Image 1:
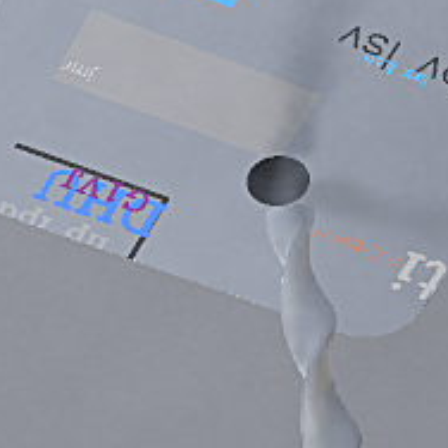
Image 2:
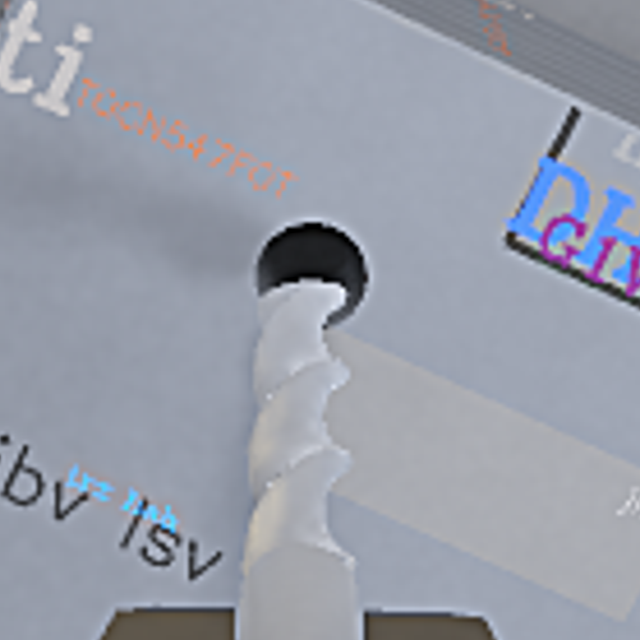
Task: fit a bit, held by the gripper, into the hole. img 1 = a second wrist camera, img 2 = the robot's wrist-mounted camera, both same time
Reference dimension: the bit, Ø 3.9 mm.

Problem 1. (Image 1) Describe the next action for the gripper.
It's lined up and straight, so slide it straight in.
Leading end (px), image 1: [289, 213]
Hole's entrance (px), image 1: [278, 181]
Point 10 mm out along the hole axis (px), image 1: [296, 282]
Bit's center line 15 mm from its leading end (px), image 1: [320, 380]
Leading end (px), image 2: [302, 301]
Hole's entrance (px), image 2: [311, 276]
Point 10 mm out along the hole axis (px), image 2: [311, 351]
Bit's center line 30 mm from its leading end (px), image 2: [299, 579]
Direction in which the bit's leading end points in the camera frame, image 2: [0.00, -0.32, 0.95]
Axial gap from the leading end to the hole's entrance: 3.4 mm
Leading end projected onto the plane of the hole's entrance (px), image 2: [302, 277]
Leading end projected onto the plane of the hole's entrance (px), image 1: [283, 181]
